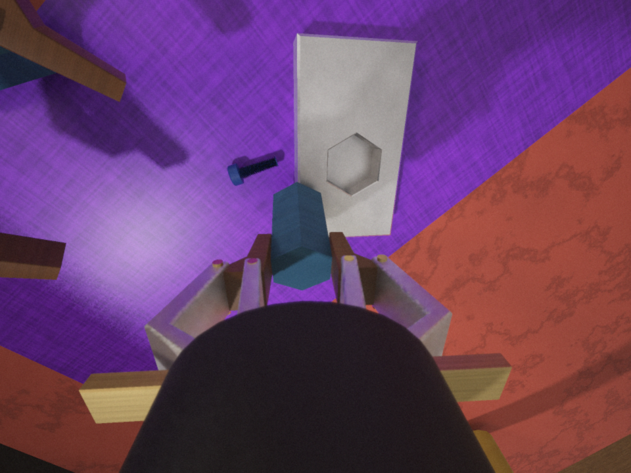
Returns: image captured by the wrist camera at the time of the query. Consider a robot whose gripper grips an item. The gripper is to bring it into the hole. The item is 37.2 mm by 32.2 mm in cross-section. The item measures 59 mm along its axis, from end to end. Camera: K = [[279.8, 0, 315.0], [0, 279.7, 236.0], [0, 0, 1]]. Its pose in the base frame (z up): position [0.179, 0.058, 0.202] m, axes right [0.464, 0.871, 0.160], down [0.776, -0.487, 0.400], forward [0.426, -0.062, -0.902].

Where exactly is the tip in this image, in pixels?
(297, 204)
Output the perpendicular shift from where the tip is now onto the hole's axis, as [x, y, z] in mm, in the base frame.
[-2.0, 47.8, 0.0]
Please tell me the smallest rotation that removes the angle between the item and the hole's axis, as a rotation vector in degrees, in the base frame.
[-12, -15, 0]
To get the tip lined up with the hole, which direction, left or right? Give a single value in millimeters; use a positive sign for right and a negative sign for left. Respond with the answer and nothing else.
41.3
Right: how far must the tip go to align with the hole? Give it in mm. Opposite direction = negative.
41.3
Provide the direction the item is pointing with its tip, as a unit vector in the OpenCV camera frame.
[-0.09, -0.68, 0.73]
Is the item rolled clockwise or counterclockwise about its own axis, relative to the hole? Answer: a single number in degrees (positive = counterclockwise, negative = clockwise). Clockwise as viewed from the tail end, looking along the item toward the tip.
2
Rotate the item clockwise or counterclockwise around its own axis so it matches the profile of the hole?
clockwise
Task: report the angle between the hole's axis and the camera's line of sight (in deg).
19
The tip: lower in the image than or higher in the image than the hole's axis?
lower
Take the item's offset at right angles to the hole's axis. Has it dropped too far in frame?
Yes
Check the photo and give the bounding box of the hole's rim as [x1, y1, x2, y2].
[327, 135, 380, 194]
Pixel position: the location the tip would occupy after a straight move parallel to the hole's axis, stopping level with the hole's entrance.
(296, 202)
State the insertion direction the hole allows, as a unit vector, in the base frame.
[0.00, 0.00, -1.00]
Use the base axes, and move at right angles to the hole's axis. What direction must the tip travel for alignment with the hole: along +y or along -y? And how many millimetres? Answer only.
47.8 mm +y
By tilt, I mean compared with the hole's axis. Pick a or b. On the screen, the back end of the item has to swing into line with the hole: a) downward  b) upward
b
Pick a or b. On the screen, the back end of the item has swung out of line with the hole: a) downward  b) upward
a
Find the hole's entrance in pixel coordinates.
(354, 166)
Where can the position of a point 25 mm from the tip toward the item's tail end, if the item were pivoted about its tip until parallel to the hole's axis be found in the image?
(301, 216)
